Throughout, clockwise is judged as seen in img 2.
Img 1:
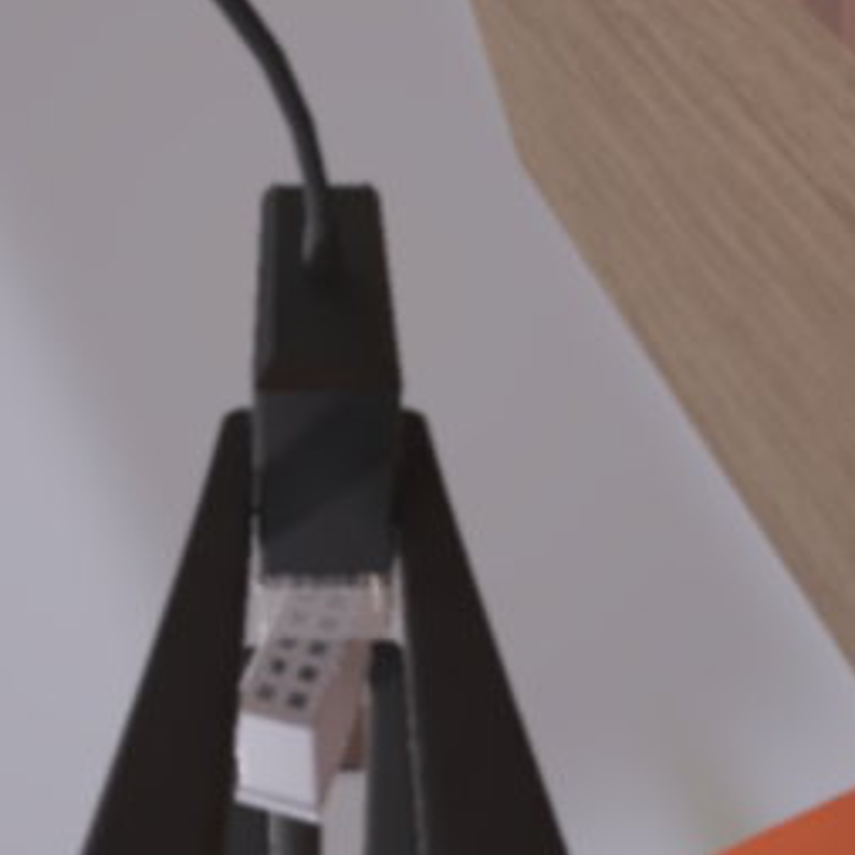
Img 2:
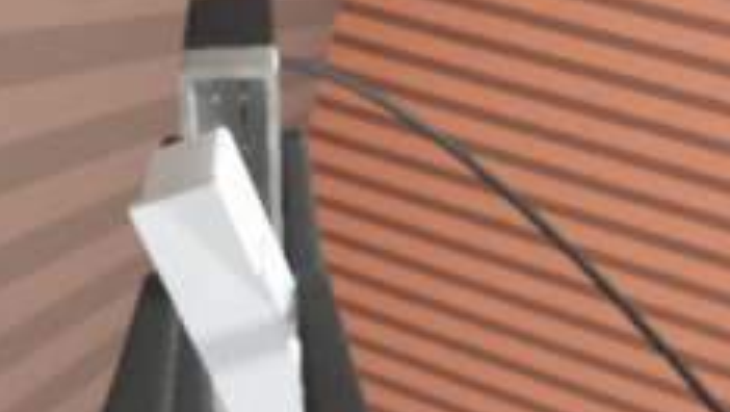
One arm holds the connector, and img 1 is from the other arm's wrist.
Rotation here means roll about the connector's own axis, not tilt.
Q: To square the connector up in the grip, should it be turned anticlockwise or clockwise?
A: clockwise
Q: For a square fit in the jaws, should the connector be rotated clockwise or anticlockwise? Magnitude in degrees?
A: clockwise, 21.8 deg
